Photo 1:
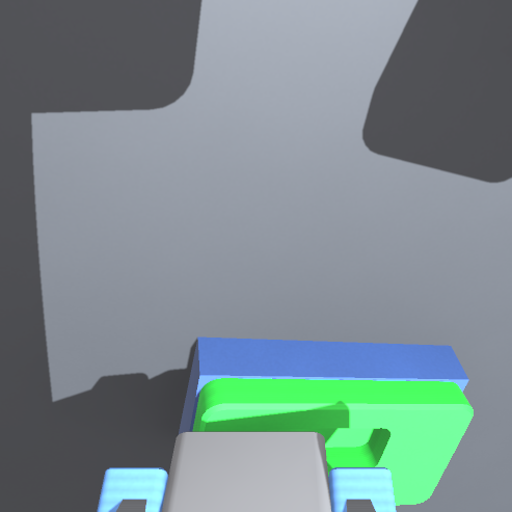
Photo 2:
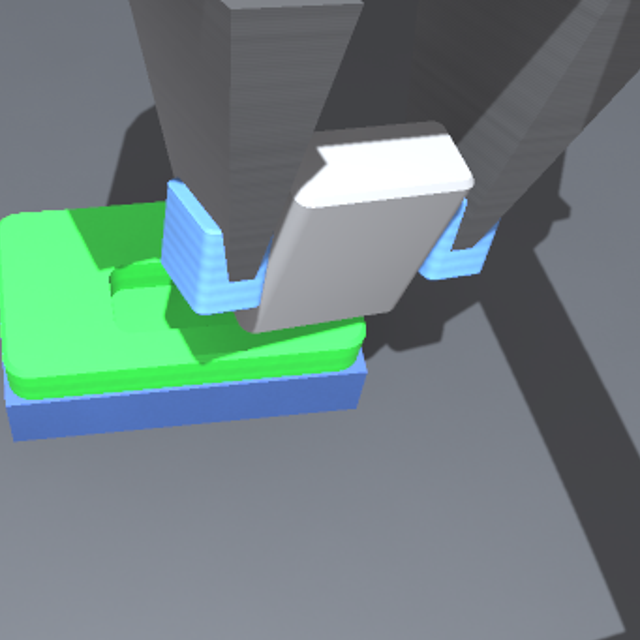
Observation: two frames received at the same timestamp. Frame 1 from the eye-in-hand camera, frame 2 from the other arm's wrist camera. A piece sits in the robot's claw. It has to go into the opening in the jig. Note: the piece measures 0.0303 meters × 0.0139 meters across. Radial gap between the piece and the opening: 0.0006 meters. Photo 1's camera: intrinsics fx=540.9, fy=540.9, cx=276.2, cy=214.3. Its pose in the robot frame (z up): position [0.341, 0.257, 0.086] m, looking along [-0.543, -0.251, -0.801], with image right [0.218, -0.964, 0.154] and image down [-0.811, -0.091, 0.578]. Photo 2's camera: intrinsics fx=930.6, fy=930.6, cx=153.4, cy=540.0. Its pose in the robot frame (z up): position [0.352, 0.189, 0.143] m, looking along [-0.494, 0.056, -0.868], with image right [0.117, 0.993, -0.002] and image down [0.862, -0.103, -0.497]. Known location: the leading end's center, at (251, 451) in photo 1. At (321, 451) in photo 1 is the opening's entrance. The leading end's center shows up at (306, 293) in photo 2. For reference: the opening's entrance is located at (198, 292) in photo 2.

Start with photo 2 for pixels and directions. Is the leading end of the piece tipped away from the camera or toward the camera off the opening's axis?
toward
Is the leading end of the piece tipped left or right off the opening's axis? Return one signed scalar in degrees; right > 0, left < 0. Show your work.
Leading end at (306, 293)
30 mm back along its center line: (375, 158)
If it were straight, that would be at (339, 159)
The difference has a component of 35.6 px right
At about 6.93 px/mm, that's 35.6 / 6.93 = 5.1 mm
Its back end leans asin(5.1 / 30) = 10° that way, so its leading end points left
=> -10
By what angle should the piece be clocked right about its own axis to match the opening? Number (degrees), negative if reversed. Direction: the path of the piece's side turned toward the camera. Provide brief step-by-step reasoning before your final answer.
Across its leading end, its midline runs from (232, 304) to (377, 283)
Matched to the opening, that would run from (228, 291) to (382, 296)
So it's rolled about 12° right
=> -12
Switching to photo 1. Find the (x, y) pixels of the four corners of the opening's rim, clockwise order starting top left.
(260, 429), (394, 428), (375, 470), (248, 474)
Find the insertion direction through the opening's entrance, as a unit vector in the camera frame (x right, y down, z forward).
[-0.18, -0.49, 0.85]
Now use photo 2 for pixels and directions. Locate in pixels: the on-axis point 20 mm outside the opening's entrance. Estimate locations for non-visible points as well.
(205, 210)
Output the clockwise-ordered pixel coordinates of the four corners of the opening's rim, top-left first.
(107, 266), (277, 251), (292, 318), (115, 334)
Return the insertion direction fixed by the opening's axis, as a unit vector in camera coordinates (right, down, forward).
[-0.01, 0.41, 0.91]
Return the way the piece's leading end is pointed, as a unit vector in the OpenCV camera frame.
[-0.19, 0.42, 0.89]
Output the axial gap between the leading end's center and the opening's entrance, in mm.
4.0 mm
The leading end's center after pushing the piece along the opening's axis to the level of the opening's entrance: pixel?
(303, 308)
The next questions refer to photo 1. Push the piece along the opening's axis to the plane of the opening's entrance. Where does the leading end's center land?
(248, 435)
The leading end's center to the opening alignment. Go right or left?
right
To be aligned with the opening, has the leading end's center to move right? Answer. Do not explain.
yes
